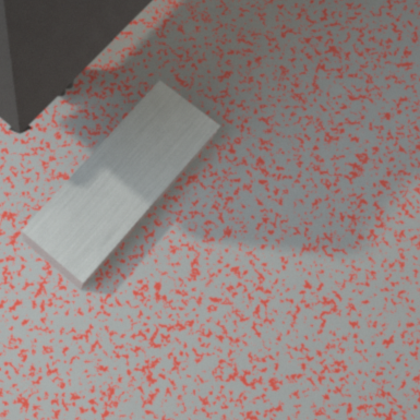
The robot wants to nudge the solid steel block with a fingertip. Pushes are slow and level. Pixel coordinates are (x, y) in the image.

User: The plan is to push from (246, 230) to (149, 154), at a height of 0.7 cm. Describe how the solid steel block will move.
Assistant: It slides, and turns counterclockwise by about 25° (seen from above).
